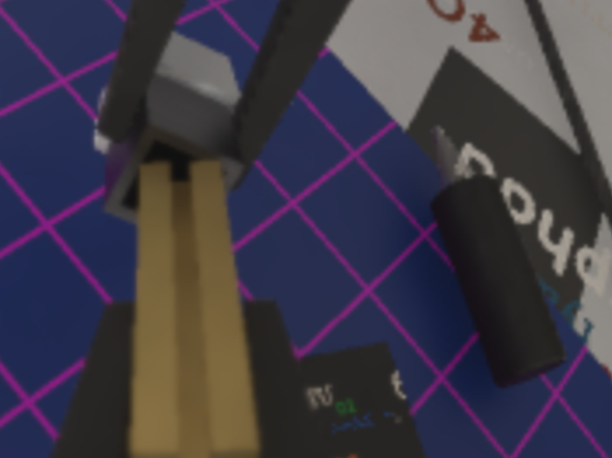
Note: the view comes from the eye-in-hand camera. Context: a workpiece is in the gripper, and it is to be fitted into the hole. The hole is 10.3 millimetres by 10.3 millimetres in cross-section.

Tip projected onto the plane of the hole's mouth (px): [181, 195]

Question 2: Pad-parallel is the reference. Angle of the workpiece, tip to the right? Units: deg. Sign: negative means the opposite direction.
-2

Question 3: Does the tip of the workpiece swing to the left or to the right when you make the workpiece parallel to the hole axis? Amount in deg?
Left, 1°
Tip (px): [181, 197]

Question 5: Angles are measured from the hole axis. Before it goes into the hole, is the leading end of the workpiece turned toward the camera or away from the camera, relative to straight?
toward

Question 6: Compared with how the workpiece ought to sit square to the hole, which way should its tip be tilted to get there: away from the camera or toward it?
Away from the camera
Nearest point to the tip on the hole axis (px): [173, 189]
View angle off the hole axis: 26°

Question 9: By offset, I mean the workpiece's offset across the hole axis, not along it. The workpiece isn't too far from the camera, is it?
Yes, it is.

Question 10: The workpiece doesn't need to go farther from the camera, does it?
No, it doesn't.

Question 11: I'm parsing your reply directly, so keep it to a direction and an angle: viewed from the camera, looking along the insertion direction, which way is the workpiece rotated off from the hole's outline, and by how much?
counterclockwise 29°

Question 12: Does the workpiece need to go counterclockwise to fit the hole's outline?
No
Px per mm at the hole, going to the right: 7.8
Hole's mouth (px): [173, 188]

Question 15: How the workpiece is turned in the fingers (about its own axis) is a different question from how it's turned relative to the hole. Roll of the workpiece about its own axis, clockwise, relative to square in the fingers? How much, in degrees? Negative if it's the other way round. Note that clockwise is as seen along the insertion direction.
0

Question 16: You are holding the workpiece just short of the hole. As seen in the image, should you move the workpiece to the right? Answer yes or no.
No

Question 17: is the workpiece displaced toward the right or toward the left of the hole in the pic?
toward the right
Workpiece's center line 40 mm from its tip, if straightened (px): [200, 400]
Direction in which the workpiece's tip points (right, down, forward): [0.06, -0.50, 0.87]
